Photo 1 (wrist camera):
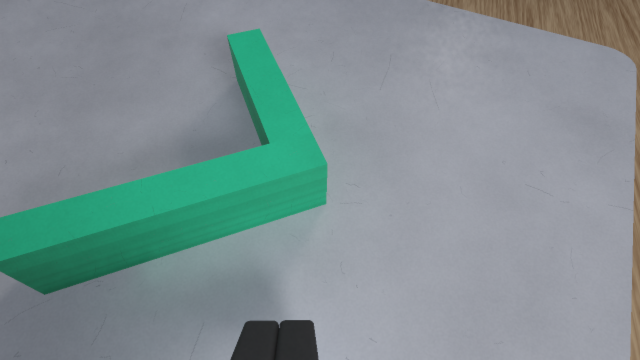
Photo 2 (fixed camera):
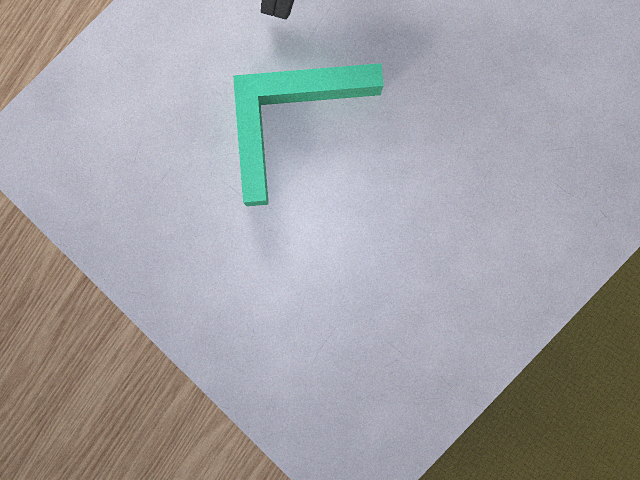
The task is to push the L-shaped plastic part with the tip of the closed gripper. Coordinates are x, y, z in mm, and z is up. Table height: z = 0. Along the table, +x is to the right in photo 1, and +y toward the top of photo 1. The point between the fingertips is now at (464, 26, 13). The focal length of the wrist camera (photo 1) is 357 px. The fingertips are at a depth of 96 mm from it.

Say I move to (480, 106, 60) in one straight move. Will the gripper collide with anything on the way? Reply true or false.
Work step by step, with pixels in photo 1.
Path of the gripper's tip: (280, 342) to (339, 14)
Height above the table: 13 mm to 60 mm
Nothing is in the way.
Answer: false

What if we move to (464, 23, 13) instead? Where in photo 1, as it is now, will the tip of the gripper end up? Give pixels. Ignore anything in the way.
(279, 355)
